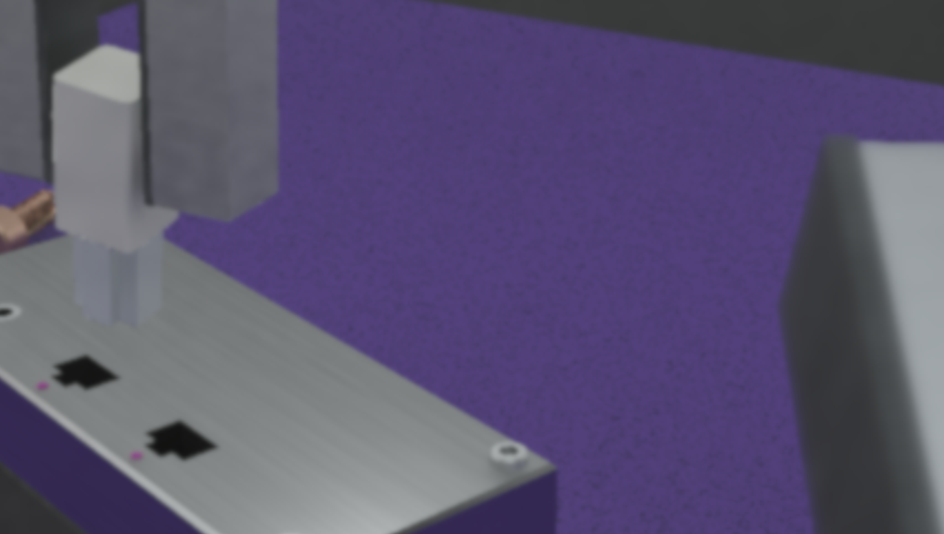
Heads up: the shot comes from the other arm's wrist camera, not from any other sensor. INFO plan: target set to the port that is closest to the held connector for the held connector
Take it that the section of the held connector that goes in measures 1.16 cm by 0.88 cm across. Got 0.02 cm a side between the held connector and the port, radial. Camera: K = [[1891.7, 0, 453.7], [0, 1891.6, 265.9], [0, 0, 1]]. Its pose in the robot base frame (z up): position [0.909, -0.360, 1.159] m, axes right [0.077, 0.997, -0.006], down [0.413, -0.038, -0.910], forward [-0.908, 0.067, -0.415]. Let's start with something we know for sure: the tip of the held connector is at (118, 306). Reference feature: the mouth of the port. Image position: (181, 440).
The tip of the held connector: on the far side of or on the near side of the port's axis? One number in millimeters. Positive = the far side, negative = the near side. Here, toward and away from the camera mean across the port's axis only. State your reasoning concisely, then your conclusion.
Bottom at (118, 306), port at (181, 440)
Gap along the axis ≈ 26.6 mm
Pushed straight in, it lands at (131, 456)
Its miss has a component of 11.3 px to the near side
Scale that way ≈ 3.07 px/mm
Offset = 11.3 / 3.07 = 3.7 mm
Final answer: -3.7

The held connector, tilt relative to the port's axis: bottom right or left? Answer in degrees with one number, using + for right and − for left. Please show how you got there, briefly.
Bottom at (118, 306)
30 mm back along its center line: (117, 135)
If it were straight, that would be at (101, 123)
The difference has a component of 14.6 px right
At about 6.93 px/mm, that's 14.6 / 6.93 = 2.1 mm
Its upper end leans asin(2.1 / 30) = 4° that way, so its bottom points left
Final answer: -4

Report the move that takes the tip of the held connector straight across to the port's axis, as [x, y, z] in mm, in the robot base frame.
[-4.5, 7.8, 0.0]

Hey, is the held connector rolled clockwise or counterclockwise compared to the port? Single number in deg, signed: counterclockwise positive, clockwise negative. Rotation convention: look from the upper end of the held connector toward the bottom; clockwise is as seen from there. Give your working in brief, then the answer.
Across its bottom, its midline runs from (86, 294) to (149, 318)
Matched to the port, that would run from (98, 288) to (137, 324)
So it's rolled about 24° counterclockwise
Final answer: 24

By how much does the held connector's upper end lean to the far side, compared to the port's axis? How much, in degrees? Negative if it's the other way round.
-9

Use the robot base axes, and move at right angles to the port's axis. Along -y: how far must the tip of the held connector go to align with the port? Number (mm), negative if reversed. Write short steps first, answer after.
Move right ≈ 8.2 mm, along [-0.11, 0.99, 0.00]
Move to the far side ≈ 3.7 mm, along [-0.99, -0.11, 0.00]
y: 8.2 × 0.99 + 3.7 × -0.11 = 7.7 mm
Final answer: -7.7

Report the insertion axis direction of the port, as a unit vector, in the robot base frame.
[0.00, 0.00, -1.00]

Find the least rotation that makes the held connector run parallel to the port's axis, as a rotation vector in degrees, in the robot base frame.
[5, -9, 0]

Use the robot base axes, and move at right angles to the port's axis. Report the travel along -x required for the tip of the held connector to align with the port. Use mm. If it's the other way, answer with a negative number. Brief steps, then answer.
Move right ≈ 8.2 mm, along [-0.11, 0.99, 0.00]
Move to the far side ≈ 3.7 mm, along [-0.99, -0.11, 0.00]
x: 8.2 × -0.11 + 3.7 × -0.99 = -4.6 mm
Final answer: 4.6
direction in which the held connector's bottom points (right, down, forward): [-0.09, 0.84, 0.54]
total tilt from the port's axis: 10°
